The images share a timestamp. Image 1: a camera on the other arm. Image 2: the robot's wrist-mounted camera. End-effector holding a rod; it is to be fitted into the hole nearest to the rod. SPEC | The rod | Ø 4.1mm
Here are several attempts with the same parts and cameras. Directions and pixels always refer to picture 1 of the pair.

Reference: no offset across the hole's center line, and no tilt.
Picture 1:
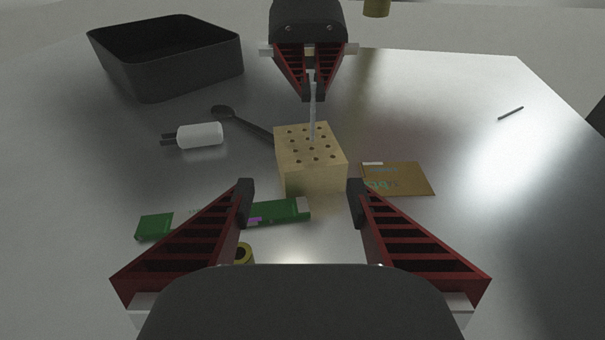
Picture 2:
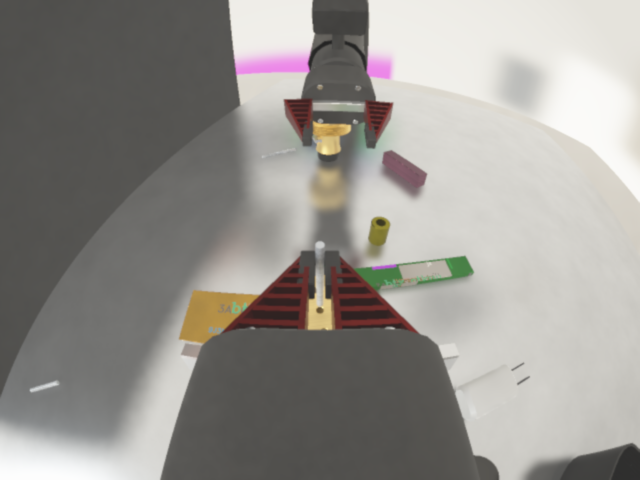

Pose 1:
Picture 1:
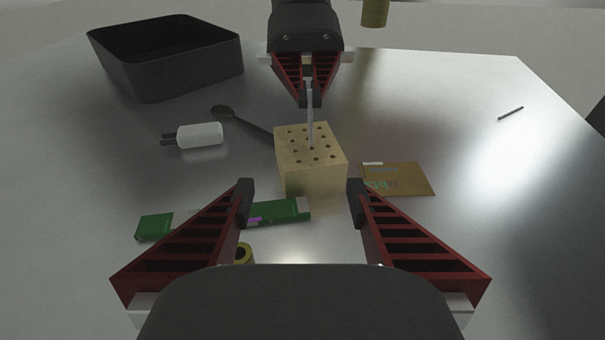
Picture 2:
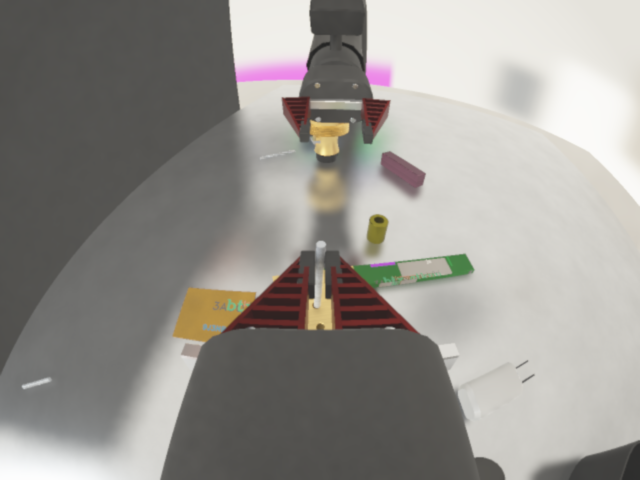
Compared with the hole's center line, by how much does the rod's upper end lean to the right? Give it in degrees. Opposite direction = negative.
-2.3

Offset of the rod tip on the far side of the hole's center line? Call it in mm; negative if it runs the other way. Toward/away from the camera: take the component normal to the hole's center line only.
+1.5

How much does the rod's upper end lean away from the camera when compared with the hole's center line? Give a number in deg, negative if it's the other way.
0.0

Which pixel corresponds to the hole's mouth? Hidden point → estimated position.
[311, 148]

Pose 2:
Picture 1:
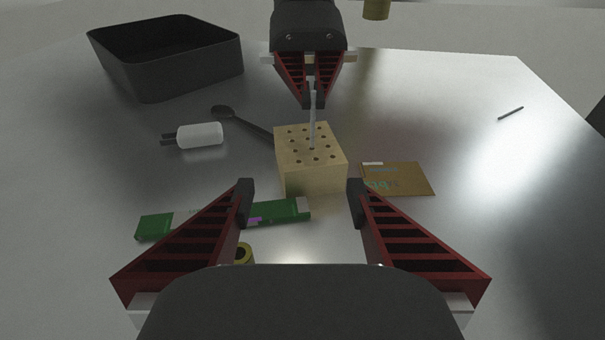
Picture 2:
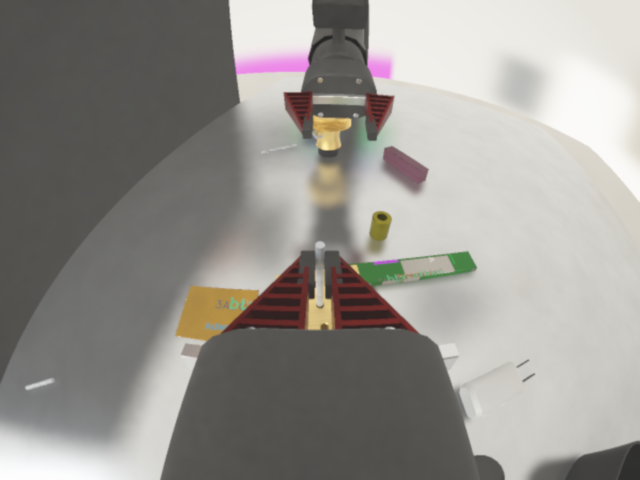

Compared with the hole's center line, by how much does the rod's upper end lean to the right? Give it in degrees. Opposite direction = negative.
-0.1

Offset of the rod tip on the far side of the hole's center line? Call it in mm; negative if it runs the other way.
+0.2

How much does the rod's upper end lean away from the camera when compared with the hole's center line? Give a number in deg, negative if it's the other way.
0.0

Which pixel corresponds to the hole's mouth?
[311, 148]

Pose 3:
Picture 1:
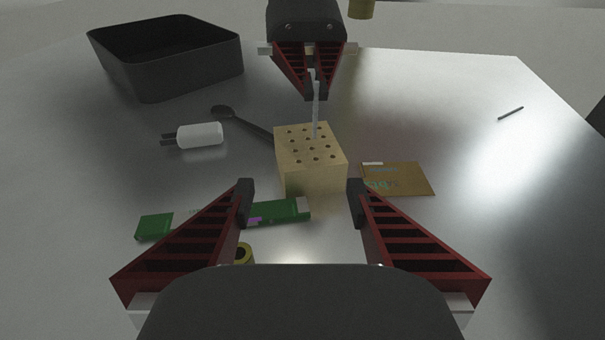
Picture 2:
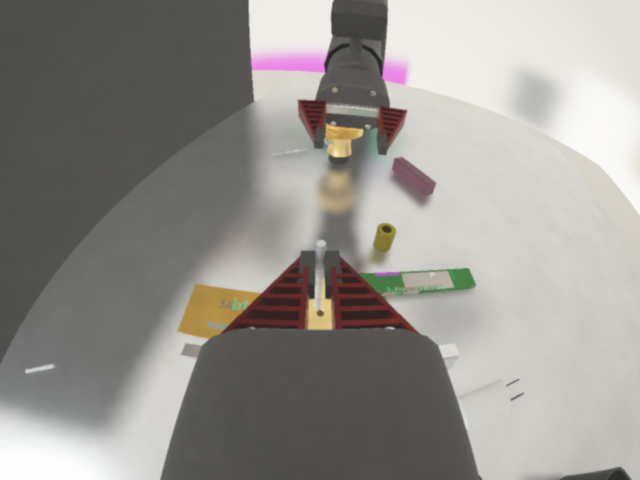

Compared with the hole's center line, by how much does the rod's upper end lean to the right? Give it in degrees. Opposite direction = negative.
+0.3

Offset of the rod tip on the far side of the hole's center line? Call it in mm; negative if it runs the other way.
+1.9

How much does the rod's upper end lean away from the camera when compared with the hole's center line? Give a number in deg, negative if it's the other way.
-4.0

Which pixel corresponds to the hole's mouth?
[311, 148]

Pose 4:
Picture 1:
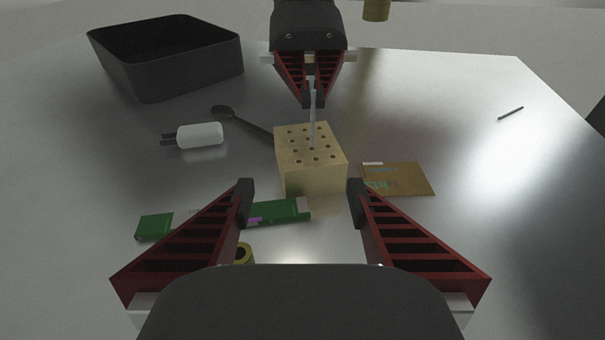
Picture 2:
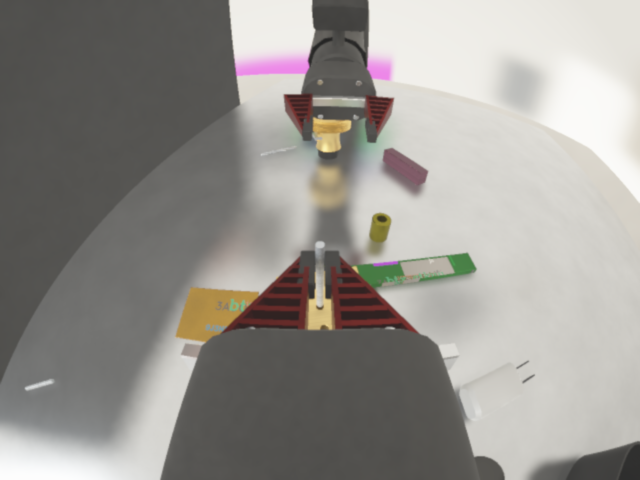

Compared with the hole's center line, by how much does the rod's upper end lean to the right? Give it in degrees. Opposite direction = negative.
0.0

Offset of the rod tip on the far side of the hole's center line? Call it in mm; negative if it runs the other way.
-0.1

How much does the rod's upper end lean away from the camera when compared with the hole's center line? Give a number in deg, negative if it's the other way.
0.0

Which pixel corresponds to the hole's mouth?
[311, 148]

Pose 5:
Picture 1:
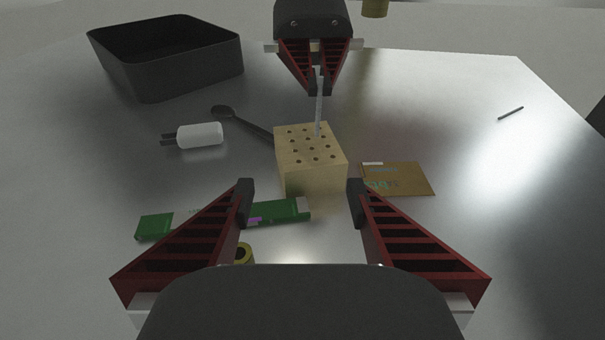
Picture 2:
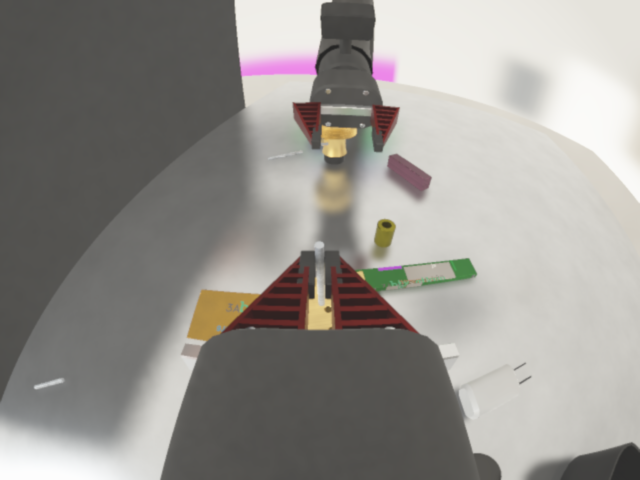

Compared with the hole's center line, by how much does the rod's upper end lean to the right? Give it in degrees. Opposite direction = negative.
+1.4

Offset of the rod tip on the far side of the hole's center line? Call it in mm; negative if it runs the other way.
+2.7

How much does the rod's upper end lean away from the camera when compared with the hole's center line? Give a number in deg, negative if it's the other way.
+0.9

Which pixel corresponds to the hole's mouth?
[311, 148]
